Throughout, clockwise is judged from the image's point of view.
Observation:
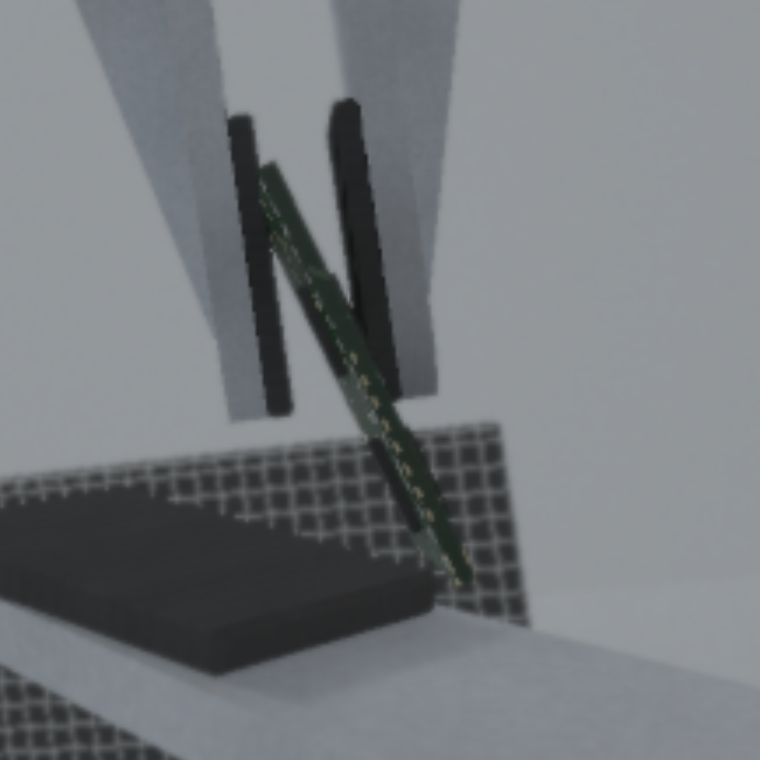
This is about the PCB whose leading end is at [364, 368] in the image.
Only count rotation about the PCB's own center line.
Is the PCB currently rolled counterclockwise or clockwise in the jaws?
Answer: Counterclockwise
